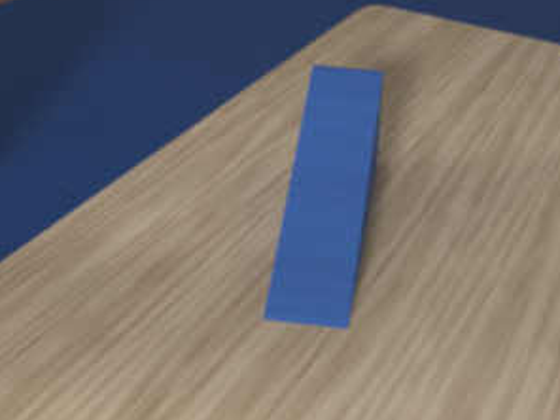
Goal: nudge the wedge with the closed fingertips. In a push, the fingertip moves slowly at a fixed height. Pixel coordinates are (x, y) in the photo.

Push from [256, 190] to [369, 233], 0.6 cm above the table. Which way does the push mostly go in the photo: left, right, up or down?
right

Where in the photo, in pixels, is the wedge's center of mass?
[334, 180]

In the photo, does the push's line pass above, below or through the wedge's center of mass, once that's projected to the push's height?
Below it

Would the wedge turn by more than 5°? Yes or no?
Yes
